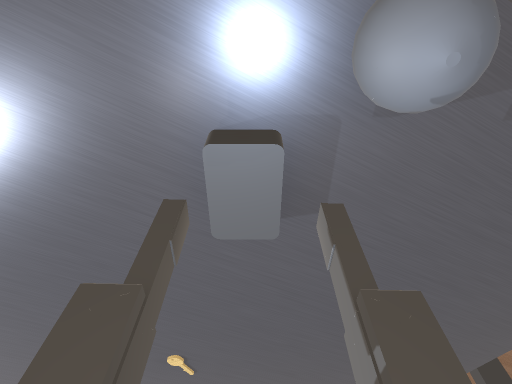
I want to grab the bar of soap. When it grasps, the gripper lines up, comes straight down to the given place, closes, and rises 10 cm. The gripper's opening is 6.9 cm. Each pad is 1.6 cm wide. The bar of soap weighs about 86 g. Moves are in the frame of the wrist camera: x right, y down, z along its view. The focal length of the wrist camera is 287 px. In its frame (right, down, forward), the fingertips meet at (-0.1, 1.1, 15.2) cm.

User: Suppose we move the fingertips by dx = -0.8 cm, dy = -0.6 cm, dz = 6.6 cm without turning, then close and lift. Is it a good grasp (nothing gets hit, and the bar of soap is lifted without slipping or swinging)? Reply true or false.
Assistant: true

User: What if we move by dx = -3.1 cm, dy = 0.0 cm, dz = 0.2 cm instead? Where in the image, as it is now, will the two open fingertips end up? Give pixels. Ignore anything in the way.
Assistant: (131, 211) and (260, 214)

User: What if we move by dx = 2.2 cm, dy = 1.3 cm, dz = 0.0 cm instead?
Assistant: (230, 236) and (360, 240)
